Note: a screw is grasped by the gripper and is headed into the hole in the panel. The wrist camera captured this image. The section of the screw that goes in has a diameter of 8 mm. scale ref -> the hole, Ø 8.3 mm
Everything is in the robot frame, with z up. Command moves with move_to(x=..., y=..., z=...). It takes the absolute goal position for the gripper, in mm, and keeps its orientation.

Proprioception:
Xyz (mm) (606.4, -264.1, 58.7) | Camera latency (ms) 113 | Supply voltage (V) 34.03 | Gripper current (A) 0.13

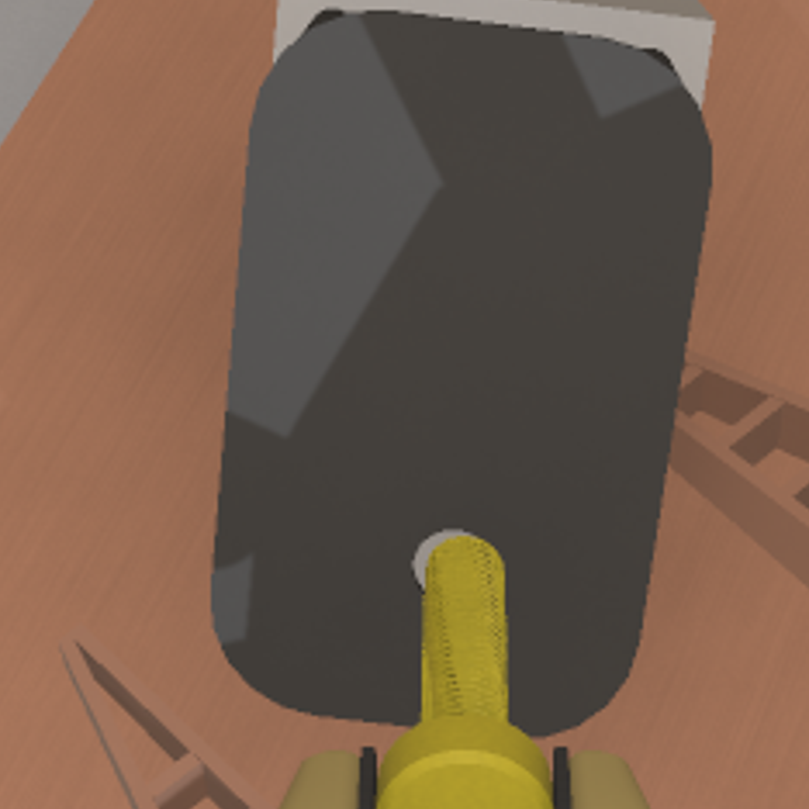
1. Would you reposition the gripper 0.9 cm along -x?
move_to(x=597.4, y=-264.1, z=58.7)
